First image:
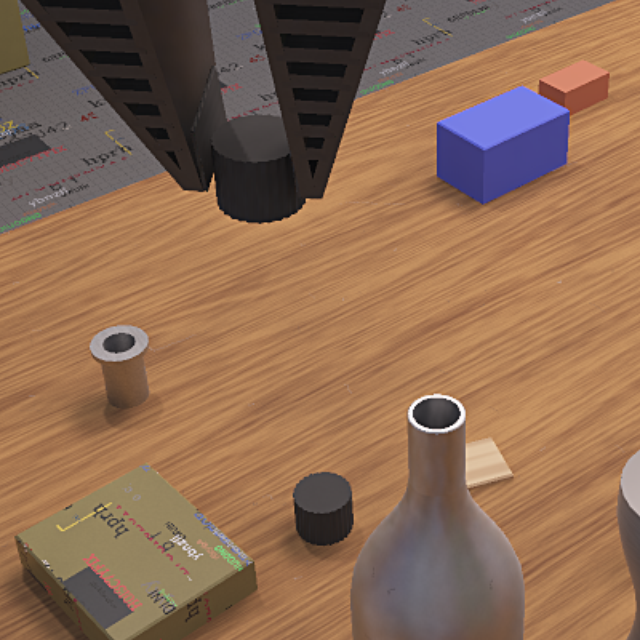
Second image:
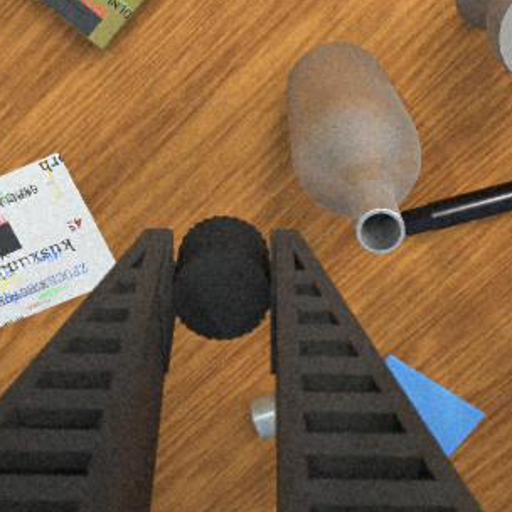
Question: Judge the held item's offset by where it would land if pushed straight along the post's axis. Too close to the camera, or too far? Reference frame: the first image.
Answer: Too far.
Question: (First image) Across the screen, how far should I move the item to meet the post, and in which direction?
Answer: 29.3 mm to the right
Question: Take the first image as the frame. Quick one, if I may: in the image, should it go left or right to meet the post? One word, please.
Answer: right
